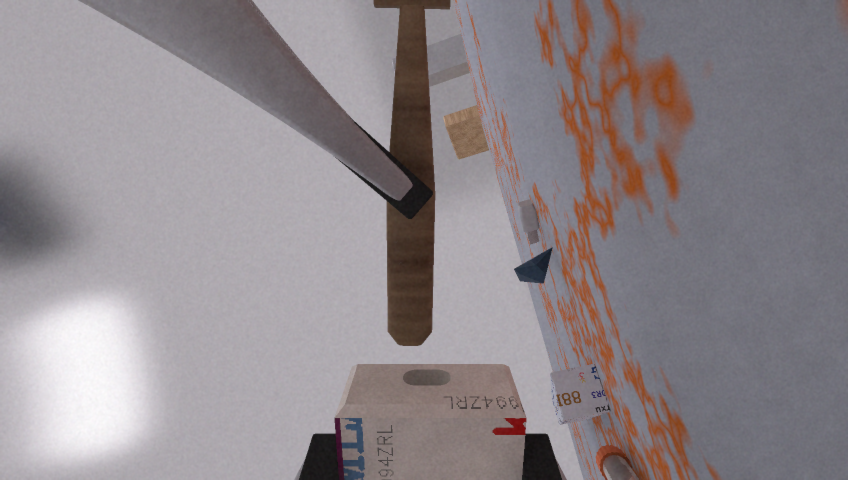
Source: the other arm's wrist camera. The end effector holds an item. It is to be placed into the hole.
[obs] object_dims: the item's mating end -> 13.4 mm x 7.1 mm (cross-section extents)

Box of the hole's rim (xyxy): [403, 369, 450, 385]
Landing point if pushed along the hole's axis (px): (410, 373)
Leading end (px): (409, 342)
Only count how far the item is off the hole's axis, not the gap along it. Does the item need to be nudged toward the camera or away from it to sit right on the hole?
Toward it
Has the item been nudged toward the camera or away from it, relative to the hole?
Away from it
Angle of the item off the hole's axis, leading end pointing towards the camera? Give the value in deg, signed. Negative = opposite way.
0
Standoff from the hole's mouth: 11 mm
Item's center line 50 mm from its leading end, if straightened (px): (407, 175)
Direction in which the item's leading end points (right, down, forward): [-0.02, 0.97, 0.26]
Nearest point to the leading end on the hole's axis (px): (426, 345)
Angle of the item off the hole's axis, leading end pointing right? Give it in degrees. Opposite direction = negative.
-1
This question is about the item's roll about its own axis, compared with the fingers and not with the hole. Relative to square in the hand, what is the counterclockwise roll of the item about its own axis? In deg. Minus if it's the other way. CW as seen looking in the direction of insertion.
-9
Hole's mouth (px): (426, 377)
